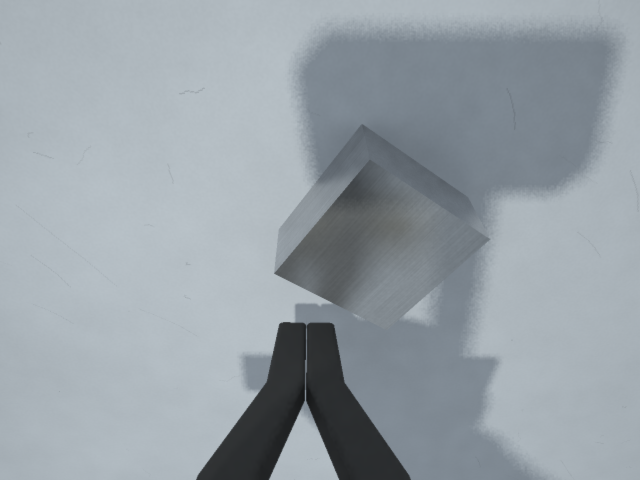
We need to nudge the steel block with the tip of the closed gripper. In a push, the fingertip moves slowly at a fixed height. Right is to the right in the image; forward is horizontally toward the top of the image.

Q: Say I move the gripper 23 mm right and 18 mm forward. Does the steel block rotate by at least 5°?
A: Yes

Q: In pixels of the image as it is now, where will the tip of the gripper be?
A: [389, 289]

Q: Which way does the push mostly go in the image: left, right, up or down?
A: right

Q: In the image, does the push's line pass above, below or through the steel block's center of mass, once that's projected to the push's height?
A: Below it
